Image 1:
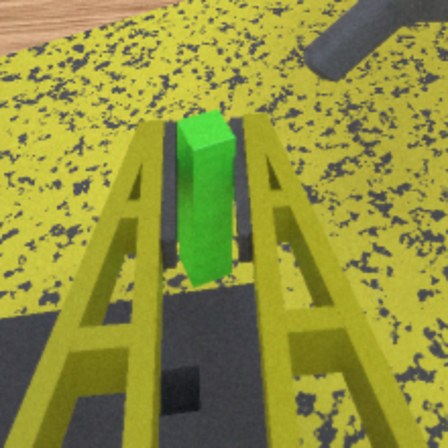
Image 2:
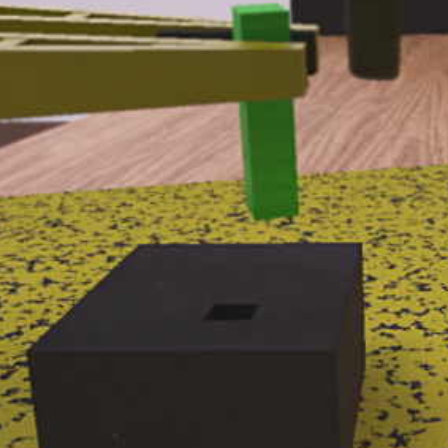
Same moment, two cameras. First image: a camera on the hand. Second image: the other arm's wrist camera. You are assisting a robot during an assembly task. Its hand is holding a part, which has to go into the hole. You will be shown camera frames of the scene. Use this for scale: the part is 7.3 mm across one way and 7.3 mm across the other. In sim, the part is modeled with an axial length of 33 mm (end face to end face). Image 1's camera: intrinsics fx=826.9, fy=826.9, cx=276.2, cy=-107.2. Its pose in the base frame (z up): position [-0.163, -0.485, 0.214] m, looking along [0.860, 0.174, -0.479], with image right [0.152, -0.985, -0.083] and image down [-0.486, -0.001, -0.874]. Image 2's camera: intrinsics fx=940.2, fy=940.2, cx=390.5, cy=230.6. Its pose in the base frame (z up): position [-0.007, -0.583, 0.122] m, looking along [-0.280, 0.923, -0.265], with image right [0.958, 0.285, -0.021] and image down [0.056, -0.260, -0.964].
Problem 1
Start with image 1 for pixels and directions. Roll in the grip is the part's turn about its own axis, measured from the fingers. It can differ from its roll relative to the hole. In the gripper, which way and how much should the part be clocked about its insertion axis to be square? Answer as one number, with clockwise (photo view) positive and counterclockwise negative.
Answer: 21°

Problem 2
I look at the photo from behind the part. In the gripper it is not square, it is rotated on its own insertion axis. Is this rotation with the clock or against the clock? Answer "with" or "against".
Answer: against

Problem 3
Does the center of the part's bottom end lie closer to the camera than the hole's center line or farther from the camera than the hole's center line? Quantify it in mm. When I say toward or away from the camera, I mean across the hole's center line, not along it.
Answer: 8 mm farther

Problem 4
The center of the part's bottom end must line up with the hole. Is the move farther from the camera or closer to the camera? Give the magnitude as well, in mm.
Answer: 8 mm closer

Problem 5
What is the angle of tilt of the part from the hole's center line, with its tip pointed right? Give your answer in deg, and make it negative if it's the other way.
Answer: -7

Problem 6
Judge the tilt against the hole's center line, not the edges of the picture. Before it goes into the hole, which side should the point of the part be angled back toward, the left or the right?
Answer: It should be angled back toward the right.

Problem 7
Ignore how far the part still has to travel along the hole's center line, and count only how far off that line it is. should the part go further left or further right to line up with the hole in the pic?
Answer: further left

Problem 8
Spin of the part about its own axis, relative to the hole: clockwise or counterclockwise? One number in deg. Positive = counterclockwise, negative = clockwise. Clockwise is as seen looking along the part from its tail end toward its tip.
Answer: 21

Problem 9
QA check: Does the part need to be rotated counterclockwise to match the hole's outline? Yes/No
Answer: No
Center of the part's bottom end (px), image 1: [205, 265]
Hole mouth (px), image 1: [177, 390]
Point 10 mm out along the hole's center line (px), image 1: [169, 357]
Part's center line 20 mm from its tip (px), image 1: [205, 185]
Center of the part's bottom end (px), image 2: [272, 211]
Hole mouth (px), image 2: [231, 311]
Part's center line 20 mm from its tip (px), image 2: [264, 90]
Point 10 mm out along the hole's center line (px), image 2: [228, 257]
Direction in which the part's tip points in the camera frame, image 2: [0.01, 0.92, 0.39]
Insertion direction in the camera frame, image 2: [0.02, 0.96, 0.27]
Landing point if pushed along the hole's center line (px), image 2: [278, 327]
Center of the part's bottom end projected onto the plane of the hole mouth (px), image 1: [218, 334]

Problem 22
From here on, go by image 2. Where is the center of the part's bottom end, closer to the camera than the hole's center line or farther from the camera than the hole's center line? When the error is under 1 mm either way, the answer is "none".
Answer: Closer
